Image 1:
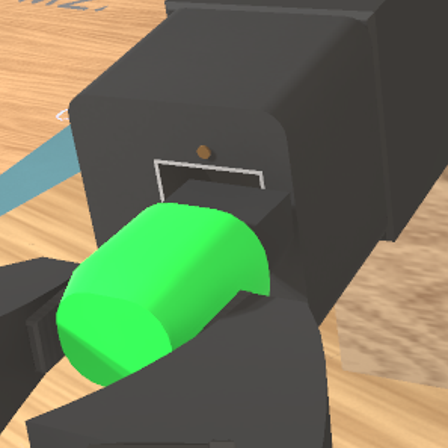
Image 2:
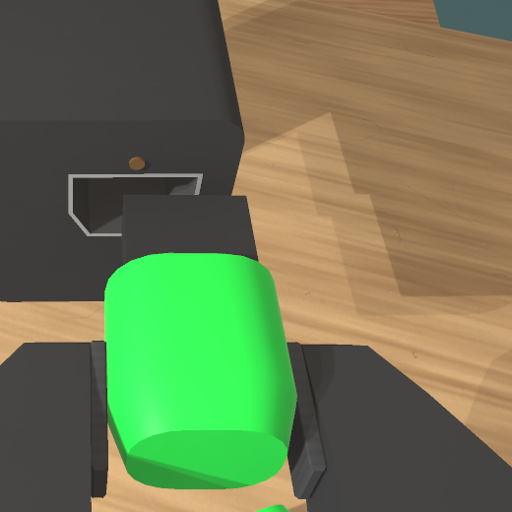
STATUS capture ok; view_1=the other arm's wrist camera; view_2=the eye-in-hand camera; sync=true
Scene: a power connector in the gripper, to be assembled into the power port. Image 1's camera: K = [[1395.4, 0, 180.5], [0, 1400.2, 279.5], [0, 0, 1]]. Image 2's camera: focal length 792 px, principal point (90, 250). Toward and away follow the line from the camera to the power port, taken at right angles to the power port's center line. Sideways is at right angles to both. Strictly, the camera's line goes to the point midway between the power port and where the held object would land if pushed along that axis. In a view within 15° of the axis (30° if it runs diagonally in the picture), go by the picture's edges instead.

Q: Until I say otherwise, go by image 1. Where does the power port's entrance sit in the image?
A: (213, 204)
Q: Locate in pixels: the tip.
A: (243, 221)
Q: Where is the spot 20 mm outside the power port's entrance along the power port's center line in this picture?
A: (147, 278)
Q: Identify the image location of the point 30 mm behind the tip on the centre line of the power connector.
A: (133, 325)
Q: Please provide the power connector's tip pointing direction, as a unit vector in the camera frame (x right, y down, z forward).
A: [0.49, -0.47, 0.73]
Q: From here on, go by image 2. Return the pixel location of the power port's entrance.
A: (132, 206)
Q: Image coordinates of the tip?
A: (180, 223)
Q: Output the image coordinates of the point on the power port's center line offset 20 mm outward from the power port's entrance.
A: (141, 332)
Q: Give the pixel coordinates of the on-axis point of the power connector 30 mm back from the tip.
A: (201, 422)
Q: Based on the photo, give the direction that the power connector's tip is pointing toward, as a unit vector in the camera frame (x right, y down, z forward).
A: [0.00, -0.75, 0.66]
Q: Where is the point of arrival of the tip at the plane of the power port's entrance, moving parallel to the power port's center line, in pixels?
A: (178, 206)
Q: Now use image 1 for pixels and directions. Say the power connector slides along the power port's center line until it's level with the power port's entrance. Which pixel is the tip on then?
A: (252, 210)
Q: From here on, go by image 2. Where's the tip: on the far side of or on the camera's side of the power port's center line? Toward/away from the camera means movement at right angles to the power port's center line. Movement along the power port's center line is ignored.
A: far side
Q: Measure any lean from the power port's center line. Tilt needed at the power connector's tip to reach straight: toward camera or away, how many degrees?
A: Toward, 4°
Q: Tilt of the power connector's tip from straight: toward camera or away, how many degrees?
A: Away, 4°
